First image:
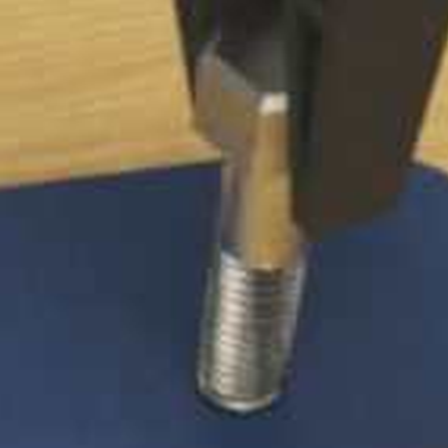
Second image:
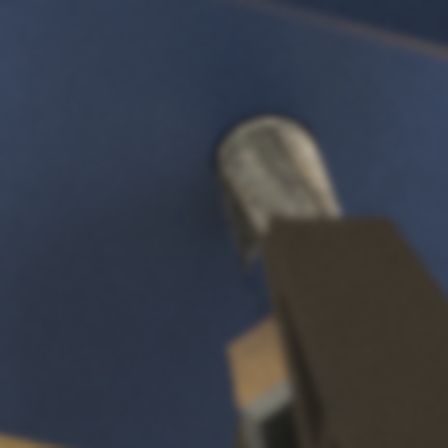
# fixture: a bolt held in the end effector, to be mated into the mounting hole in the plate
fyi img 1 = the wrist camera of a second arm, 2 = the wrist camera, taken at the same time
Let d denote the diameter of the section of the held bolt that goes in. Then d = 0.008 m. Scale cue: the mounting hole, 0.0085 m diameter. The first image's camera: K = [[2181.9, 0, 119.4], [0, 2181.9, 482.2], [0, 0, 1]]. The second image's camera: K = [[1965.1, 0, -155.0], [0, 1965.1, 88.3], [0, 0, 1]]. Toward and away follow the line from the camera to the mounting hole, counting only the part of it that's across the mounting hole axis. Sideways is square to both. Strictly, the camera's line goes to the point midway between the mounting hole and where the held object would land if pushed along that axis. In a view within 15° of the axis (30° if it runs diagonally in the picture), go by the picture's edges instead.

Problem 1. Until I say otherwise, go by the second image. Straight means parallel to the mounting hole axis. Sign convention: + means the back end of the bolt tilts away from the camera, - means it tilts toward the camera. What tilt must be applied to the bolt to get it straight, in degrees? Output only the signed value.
+8
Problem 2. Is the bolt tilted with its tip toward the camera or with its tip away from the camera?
It's tilted 8° with its tip away from the camera.
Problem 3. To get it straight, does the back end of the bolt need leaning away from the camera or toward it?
Away from the camera
